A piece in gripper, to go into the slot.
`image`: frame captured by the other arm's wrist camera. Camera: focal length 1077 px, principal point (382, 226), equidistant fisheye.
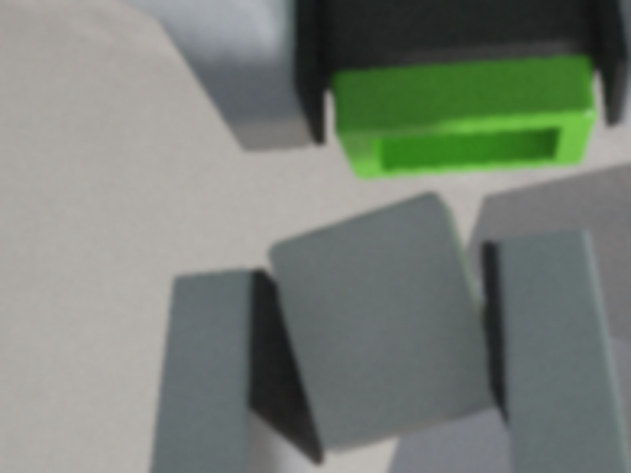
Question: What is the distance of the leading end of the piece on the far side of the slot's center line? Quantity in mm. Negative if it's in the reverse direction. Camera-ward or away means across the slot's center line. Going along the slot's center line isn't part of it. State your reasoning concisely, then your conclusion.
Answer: Leading end at (360, 222), slot at (467, 150)
Gap along the axis ≈ 9.9 mm
Pushed straight in, it lands at (356, 132)
Its miss has a component of 23.6 px towards the camera
Scale that way ≈ 2.56 px/mm
Offset = 23.6 / 2.56 = 9.2 mm
Answer: -9.2
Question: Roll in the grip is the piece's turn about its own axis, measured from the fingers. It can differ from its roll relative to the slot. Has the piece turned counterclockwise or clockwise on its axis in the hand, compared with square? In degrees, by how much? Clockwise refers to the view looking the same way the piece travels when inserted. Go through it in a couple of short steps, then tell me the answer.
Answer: Across its leading end, its midline runs from (285, 247) to (436, 197)
Square in the fingers, that would run from (286, 247) to (436, 197)
So it's rolled about 2° clockwise
Answer: Clockwise, 2°
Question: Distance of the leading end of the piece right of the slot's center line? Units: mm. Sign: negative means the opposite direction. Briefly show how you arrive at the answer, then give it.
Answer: Leading end at (360, 222), slot at (467, 150)
Gap along the axis ≈ 9.9 mm
Pushed straight in, it lands at (356, 132)
Its miss has a component of 109.5 px left
Scale that way ≈ 8.97 px/mm
Offset = 109.5 / 8.97 = 12.2 mm
Answer: -12.2
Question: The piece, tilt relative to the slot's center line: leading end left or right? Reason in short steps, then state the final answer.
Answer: Leading end at (360, 222)
20 mm back along its center line: (415, 405)
If it were straight, that would be at (368, 413)
The difference has a component of 47.0 px right
At about 9.74 px/mm, that's 47.0 / 9.74 = 4.8 mm
Its rear end leans asin(4.8 / 20) = 14° that way, so its leading end points left
Answer: Left
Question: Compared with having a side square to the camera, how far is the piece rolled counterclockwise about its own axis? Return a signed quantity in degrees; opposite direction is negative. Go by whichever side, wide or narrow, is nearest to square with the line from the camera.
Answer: 9
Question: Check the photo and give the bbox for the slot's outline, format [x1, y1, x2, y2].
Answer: [368, 126, 563, 171]
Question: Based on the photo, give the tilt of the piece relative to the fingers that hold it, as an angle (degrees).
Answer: 23°
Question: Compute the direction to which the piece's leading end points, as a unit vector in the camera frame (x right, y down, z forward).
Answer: [-0.29, -0.94, 0.17]
